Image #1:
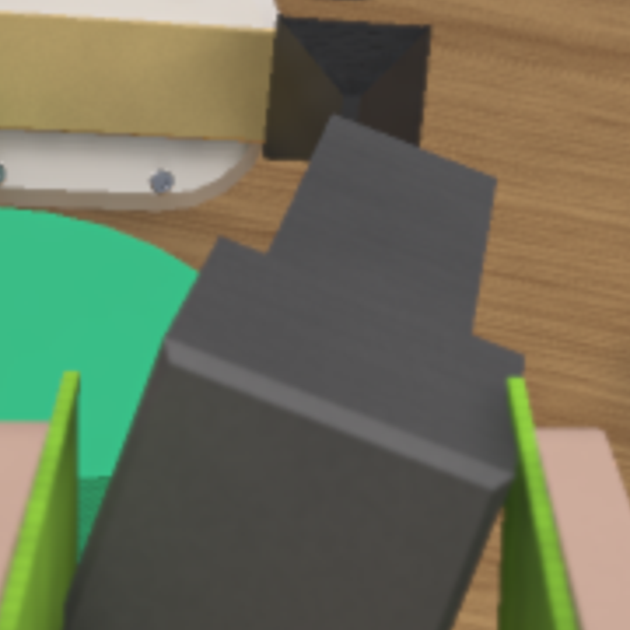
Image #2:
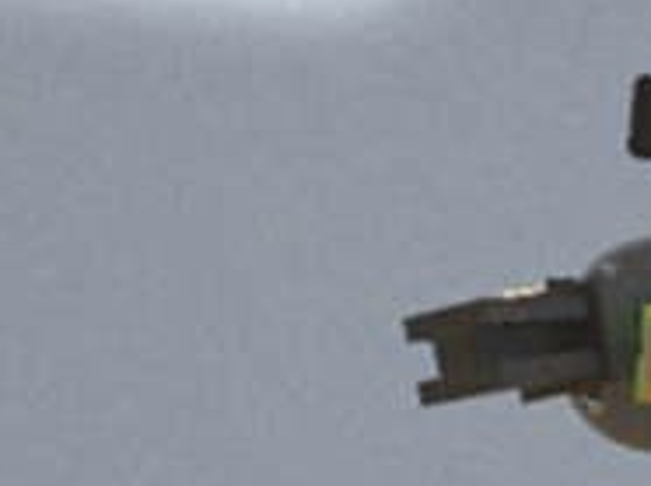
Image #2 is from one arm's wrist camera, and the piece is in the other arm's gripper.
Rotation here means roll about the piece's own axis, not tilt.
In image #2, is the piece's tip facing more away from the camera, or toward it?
toward
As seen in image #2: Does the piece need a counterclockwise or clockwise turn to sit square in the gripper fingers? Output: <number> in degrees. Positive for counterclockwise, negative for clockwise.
-18.8
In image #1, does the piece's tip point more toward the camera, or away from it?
away
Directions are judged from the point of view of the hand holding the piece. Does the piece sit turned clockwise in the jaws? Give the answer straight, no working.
yes
